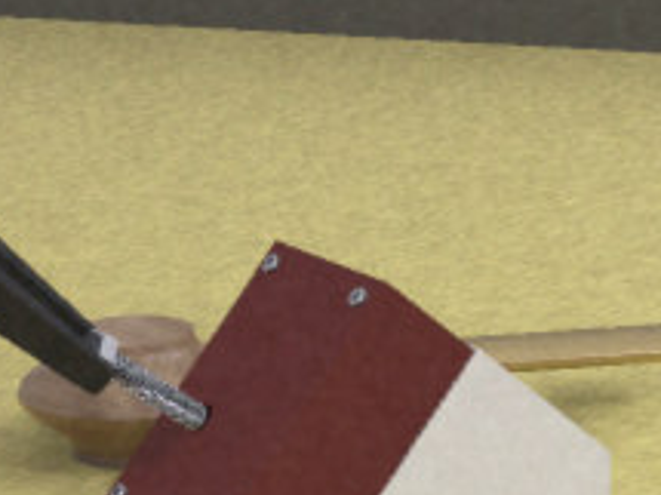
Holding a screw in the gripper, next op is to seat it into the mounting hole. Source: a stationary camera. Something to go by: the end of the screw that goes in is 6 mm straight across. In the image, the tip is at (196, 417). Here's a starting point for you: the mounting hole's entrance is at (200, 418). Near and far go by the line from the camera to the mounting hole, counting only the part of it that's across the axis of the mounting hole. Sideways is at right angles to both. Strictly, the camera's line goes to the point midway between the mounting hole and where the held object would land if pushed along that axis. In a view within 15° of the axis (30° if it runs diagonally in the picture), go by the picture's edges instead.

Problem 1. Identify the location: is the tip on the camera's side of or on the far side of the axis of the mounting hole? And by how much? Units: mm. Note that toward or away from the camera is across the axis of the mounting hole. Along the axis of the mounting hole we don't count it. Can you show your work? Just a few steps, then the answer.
Tip at (196, 417), mounting hole at (200, 418)
Gap along the axis ≈ 0.6 mm
Pushed straight in, it lands at (198, 418)
Its miss has a component of 0.8 px away from the camera
Scale that way ≈ 2.32 px/mm
Offset = 0.8 / 2.32 = 0.3 mm
Answer: far side, 0.3 mm

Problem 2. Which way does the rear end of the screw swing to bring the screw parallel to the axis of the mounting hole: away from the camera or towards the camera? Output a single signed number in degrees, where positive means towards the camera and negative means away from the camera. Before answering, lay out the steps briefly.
Tip at (196, 417)
20 mm back along its center line: (134, 378)
If it were straight, that would be at (131, 370)
The difference has a component of 6.3 px towards the camera
At about 2.24 px/mm, that's 6.3 / 2.24 = 2.8 mm
Its rear end leans asin(2.8 / 20) = 8° that way, so its tip points away from the camera
Answer: -8

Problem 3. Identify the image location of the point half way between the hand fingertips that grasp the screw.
(102, 368)

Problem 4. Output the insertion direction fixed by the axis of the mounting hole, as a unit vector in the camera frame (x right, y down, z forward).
[0.73, 0.49, 0.48]

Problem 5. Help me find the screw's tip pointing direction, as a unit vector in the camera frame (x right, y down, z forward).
[0.70, 0.40, 0.60]
